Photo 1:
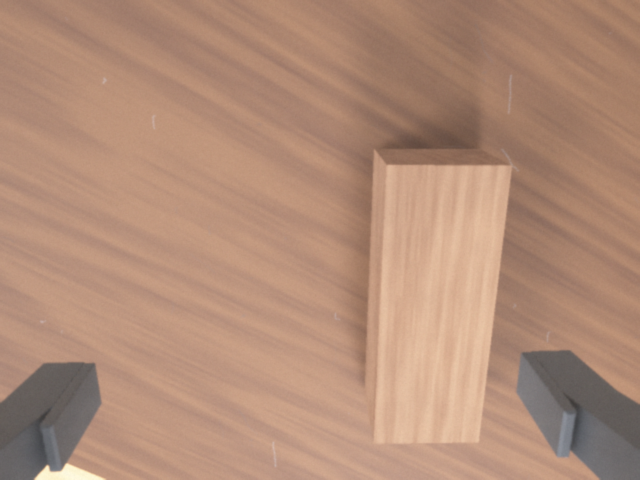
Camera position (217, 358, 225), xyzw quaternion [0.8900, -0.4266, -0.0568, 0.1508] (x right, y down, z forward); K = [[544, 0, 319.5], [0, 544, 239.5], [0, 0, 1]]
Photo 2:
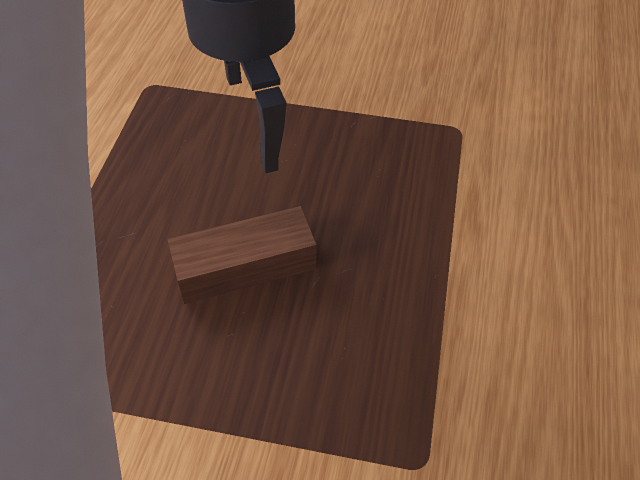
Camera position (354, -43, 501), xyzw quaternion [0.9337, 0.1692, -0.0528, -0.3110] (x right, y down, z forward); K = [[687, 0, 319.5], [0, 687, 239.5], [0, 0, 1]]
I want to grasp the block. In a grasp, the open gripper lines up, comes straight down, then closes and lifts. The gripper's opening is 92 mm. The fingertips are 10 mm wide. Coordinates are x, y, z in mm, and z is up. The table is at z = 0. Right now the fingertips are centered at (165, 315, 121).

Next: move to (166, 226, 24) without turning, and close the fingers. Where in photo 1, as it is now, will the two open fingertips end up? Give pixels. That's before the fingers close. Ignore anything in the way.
(364, 364) and (579, 359)

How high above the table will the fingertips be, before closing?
24 mm

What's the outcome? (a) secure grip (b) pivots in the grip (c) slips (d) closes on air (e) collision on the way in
a

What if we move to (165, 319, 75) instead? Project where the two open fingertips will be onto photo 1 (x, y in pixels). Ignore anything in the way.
(144, 288) and (452, 281)

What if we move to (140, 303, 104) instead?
(109, 436) and (457, 427)
